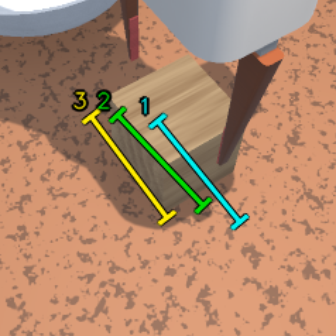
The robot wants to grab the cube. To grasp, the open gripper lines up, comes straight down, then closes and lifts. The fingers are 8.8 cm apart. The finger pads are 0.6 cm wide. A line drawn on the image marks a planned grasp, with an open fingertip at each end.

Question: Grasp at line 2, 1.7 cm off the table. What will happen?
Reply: It's held firmly, and lifts cleanly.
